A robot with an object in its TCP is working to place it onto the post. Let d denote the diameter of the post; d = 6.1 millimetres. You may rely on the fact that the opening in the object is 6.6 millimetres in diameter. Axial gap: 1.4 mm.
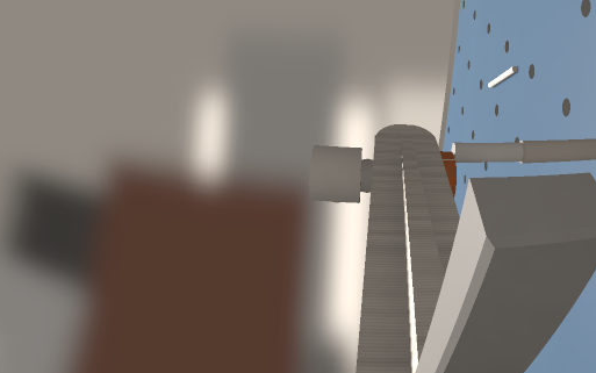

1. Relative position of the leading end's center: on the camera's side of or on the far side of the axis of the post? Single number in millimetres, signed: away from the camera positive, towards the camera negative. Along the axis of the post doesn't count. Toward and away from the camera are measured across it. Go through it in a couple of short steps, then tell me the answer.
Leading end at (451, 177), post at (453, 152)
Gap along the axis ≈ 1.4 mm
Pushed straight on, it lands at (455, 177)
Its miss has a component of 2.7 px towards the camera
Scale that way ≈ 0.73 px/mm
Offset = 2.7 / 0.73 = 3.7 mm
Final answer: -3.7
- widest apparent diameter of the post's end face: 20 px
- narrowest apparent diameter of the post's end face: 4 px
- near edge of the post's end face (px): (455, 152)
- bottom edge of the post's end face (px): (453, 162)
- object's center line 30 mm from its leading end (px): (347, 174)
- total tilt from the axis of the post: 0°
